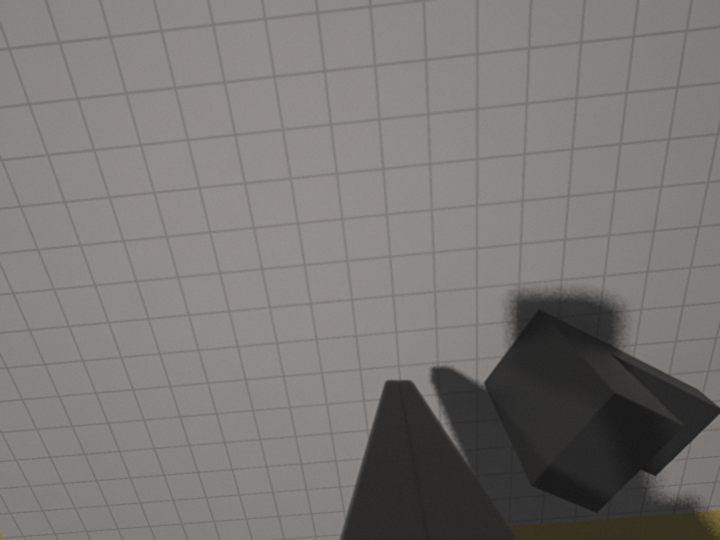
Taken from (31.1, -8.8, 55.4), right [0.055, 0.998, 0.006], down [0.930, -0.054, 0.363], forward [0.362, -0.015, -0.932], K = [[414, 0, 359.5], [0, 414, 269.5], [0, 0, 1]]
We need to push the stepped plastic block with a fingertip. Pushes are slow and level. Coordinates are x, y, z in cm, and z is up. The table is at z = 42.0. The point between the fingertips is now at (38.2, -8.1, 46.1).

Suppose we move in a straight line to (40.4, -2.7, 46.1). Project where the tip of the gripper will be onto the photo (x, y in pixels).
(585, 442)

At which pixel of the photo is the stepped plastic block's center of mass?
(589, 403)

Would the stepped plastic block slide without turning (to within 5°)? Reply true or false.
true

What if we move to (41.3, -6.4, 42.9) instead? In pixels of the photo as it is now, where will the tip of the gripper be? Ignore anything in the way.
(437, 400)

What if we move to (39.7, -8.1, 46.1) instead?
(399, 430)

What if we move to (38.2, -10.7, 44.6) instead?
(311, 361)
